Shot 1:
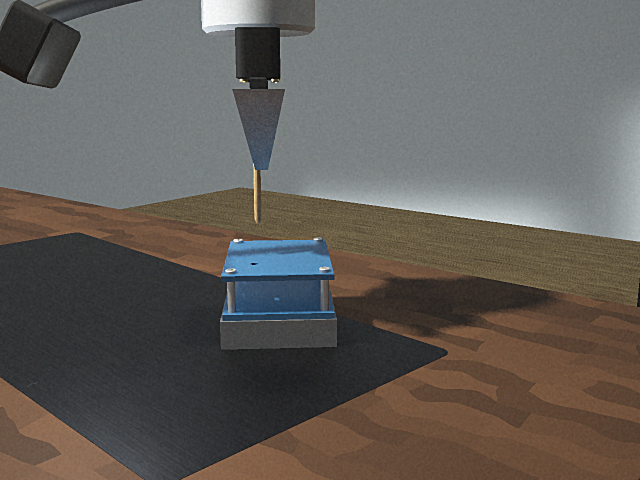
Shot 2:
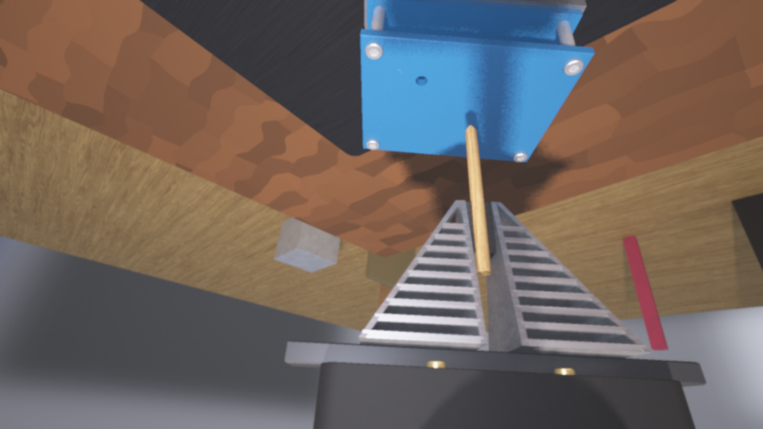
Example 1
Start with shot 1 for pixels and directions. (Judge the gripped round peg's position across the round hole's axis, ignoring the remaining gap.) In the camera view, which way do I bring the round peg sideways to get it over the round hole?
To the left

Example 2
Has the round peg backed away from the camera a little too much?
Yes

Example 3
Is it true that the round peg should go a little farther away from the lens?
No

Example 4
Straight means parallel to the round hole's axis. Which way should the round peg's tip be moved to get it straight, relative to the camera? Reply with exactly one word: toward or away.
away

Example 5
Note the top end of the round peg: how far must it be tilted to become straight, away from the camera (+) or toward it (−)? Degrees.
-2°
